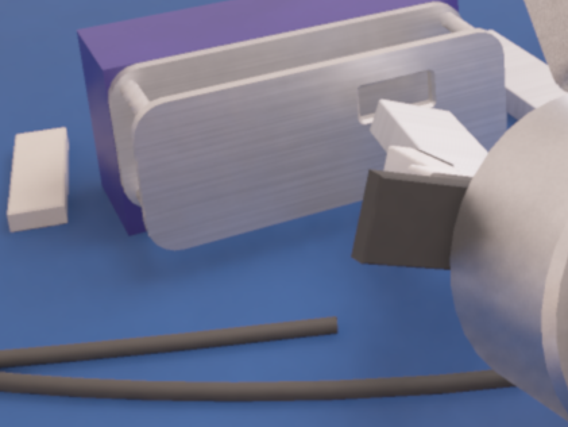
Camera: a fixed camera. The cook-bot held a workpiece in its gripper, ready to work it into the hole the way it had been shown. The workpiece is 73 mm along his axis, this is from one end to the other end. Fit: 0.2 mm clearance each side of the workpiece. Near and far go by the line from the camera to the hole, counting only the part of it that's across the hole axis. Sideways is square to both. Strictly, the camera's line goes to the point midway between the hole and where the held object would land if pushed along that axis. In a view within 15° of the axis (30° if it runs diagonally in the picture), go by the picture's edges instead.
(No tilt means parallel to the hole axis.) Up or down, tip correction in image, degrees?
Down 4.1°

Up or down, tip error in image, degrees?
Up 4.1°

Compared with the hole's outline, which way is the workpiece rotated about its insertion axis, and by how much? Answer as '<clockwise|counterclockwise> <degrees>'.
clockwise 21.7

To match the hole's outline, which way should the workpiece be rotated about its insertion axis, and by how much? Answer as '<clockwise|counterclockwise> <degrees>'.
counterclockwise 21.7

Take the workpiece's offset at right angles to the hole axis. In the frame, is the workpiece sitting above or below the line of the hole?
Below

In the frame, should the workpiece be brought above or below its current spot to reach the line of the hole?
Above

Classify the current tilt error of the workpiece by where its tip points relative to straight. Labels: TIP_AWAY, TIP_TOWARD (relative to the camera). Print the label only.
TIP_AWAY

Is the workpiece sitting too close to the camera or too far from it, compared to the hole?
Too far

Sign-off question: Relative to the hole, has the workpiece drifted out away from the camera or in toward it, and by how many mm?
Out away from the camera, 3.1 mm
